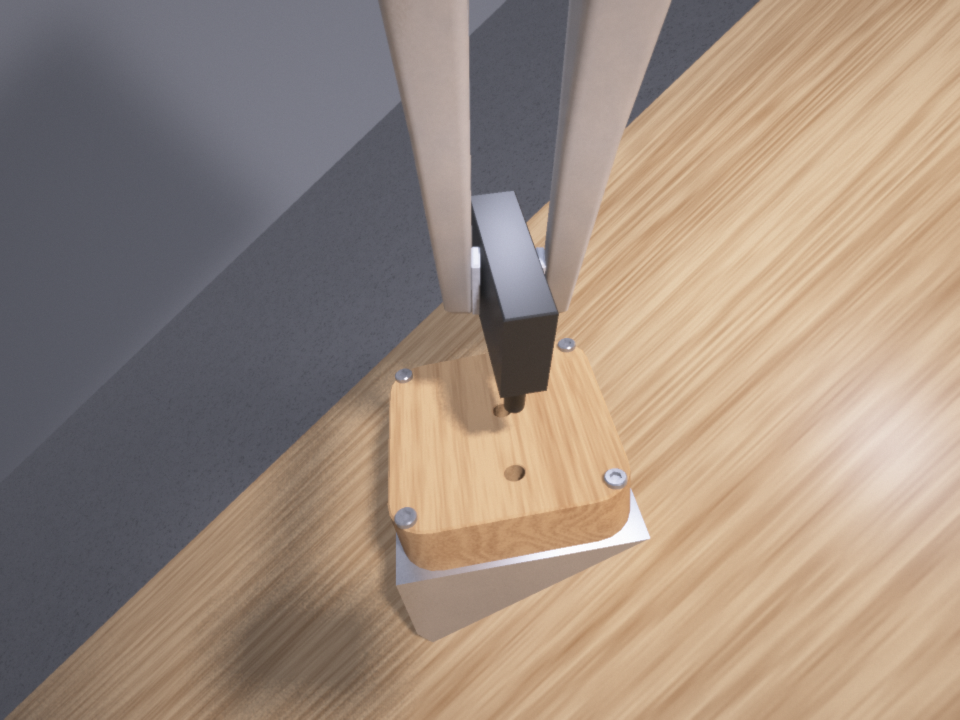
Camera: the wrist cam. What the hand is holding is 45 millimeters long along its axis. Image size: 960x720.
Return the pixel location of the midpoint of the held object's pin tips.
(503, 367)

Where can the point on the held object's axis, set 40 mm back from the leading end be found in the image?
(509, 266)

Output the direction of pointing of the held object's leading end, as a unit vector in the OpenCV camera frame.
[0.00, 0.60, 0.80]

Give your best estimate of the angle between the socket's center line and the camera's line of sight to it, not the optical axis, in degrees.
44°

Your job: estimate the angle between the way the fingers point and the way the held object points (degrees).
0°

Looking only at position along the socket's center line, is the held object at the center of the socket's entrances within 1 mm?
no

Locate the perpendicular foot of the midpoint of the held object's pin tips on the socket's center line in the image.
(497, 382)

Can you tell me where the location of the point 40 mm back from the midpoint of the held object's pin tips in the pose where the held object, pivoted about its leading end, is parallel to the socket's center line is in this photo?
(482, 242)

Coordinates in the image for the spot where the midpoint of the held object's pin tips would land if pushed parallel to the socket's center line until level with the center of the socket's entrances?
(513, 423)

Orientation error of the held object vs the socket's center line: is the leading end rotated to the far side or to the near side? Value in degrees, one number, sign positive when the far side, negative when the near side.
15

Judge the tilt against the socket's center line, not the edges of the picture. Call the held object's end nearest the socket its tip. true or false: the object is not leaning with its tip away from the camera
false

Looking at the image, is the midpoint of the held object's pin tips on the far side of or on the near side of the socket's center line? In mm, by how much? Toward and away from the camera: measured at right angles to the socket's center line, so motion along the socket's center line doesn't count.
far side, 6 mm

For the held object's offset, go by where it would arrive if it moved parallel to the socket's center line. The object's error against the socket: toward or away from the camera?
Away

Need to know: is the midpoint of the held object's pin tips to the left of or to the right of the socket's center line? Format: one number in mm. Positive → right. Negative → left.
2

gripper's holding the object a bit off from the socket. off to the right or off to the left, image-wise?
to the right

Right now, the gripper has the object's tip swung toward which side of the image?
Left

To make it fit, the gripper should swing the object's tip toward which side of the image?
Right

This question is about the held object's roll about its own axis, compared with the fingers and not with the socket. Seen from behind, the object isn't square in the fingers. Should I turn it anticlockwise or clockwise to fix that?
clockwise

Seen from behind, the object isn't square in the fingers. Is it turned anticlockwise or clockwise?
anticlockwise

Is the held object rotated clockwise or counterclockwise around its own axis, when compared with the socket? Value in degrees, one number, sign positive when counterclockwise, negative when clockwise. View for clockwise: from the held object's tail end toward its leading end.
4
